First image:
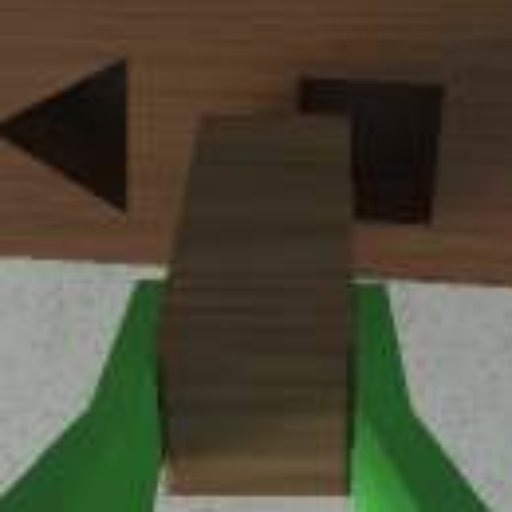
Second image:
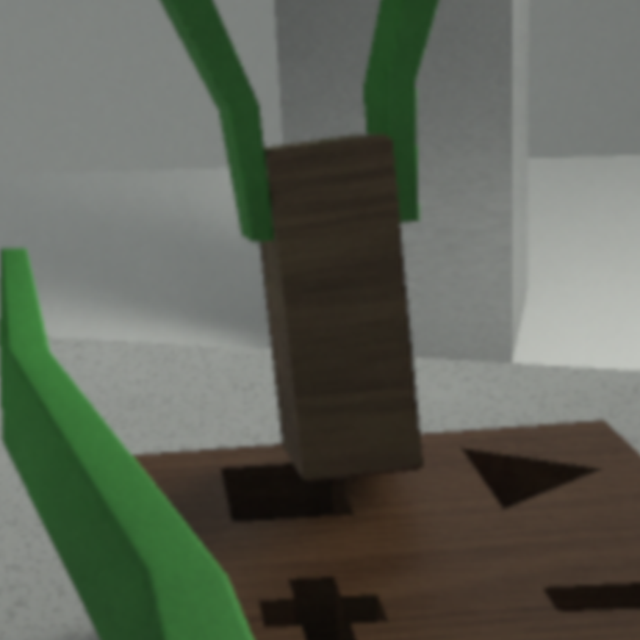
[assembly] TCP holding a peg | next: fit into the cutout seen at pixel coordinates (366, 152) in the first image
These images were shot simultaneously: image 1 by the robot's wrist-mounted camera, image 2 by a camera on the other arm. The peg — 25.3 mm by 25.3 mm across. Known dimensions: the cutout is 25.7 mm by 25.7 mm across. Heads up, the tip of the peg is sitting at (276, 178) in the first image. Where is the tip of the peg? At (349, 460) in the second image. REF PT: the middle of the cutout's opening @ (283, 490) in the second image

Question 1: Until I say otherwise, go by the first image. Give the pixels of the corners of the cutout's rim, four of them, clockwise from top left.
(297, 76), (444, 85), (431, 225), (290, 217)
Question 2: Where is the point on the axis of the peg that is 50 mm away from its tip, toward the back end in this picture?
(263, 331)
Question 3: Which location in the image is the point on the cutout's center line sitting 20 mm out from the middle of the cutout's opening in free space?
(367, 185)
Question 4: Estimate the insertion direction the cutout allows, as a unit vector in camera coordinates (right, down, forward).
[0.01, -0.39, 0.92]
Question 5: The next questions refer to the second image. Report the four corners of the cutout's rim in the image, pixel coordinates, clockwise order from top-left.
(220, 467), (330, 460), (354, 515), (231, 522)
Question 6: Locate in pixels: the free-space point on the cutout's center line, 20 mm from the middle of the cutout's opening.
(277, 409)
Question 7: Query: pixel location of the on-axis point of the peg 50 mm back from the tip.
(326, 244)
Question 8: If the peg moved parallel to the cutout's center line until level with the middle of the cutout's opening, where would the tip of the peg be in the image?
(350, 475)
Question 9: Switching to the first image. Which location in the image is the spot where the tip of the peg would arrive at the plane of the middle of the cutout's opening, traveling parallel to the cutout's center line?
(277, 172)
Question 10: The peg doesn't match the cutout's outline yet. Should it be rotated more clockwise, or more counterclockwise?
It should be rotated more clockwise.
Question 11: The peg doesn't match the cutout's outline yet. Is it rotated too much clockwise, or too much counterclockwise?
It's rotated too much counterclockwise.
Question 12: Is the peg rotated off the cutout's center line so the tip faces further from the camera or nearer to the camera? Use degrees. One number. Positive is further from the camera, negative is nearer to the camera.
-9
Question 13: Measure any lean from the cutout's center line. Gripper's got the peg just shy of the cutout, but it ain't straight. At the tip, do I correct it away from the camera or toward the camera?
Away
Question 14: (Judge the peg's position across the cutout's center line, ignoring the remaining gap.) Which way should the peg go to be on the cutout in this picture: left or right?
right
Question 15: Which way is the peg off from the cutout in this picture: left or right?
left
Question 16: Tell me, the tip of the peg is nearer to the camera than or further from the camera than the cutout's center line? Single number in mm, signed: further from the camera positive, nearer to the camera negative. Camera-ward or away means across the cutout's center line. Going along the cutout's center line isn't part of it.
+5.0
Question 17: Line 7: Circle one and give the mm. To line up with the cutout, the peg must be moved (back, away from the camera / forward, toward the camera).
Forward, toward the camera, 5.0 mm
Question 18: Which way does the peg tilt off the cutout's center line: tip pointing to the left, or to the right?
Left
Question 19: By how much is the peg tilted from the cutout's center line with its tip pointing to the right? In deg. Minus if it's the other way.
-2
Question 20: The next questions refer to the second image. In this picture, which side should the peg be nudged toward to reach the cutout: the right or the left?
It should be nudged toward the left.
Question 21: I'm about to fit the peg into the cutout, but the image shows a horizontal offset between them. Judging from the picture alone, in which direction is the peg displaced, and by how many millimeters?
Right, 14.7 mm.
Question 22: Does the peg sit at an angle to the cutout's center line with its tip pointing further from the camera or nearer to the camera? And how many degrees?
Nearer, 9°
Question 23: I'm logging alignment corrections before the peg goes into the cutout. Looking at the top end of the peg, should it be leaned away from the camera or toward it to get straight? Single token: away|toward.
toward
